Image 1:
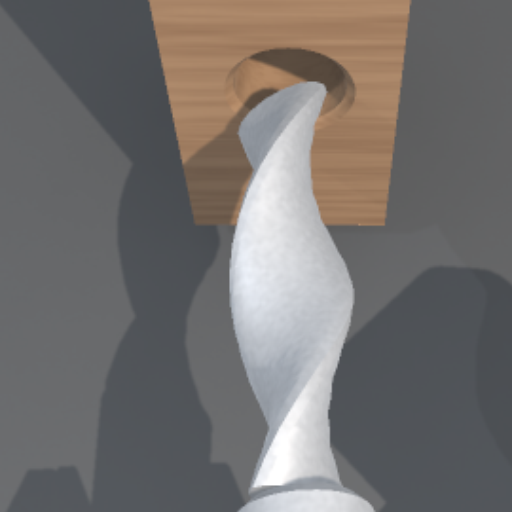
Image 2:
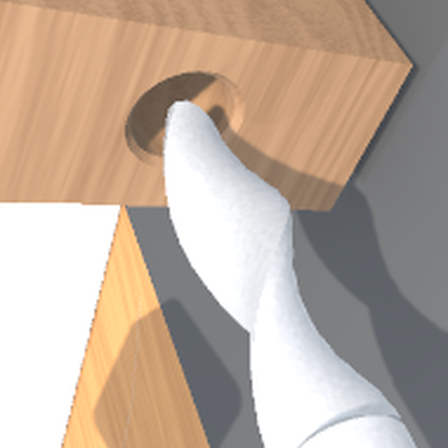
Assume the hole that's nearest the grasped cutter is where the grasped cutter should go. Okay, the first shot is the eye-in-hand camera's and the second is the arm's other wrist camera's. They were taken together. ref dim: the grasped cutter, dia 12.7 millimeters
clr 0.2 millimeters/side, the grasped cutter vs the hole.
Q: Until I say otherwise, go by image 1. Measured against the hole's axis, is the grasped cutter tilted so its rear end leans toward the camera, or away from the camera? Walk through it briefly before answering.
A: If it were straight, the grasped cutter would be seen about 53° from end-on
It's seen about 46° from end-on
Its rear end leans 53 - 46 = 7° toward the camera, so its leading end points away from the camera
Answer: toward

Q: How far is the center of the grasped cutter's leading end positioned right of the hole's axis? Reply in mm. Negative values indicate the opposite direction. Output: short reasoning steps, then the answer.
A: Leading end at (281, 112), hole at (290, 92)
Gap along the axis ≈ 2.2 mm
Pushed straight in, it lands at (281, 97)
Its miss has a component of 8.2 px left
Scale that way ≈ 8.73 px/mm
Offset = 8.2 / 8.73 = 0.9 mm
Answer: -0.9

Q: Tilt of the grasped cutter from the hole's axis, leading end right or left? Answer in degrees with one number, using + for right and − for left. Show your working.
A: Leading end at (281, 112)
30 mm back along its center line: (294, 334)
If it were straight, that would be at (278, 351)
The difference has a component of 15.7 px right
At about 9.85 px/mm, that's 15.7 / 9.85 = 1.6 mm
Its rear end leans asin(1.6 / 30) = 3° that way, so its leading end points left
Answer: -3

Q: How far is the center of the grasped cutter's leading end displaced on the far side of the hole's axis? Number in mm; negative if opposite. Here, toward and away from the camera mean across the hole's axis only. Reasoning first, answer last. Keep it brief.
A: Image 1: leading end at (281, 112), hole at (290, 92)
Image 2: leading end at (196, 140), hole at (186, 121)
Let g be the gap along the axis, d the offset away from image 1's camera, and s the offset to the right in image 1
s ≈ -0.9 mm
In image 1 it looks 2.2 mm out along the axis: 0.78 g + 0.62 d = 2.2
In image 2 it looks -0.1 mm across the axis (right is positive): 0.72 d + 0.69 s = -0.1
Solving: g = 2.2 mm, d = 0.7 mm
Answer: 0.7

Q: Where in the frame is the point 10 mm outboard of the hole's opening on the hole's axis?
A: (289, 166)

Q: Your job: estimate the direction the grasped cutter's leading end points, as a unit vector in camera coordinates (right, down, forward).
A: [-0.07, -0.87, 0.48]

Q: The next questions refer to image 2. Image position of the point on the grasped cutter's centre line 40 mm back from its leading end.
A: (310, 384)

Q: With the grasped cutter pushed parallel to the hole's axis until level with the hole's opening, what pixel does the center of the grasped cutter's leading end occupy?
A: (189, 128)
